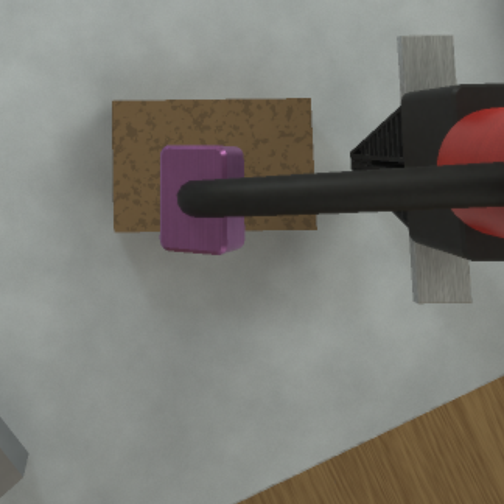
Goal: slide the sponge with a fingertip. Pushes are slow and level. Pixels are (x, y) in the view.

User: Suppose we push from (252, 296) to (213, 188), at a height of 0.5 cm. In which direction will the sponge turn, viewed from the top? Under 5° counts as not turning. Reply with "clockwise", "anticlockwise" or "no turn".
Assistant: no turn

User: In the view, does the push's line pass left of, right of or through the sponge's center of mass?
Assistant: Through it

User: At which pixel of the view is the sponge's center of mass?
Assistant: (209, 163)
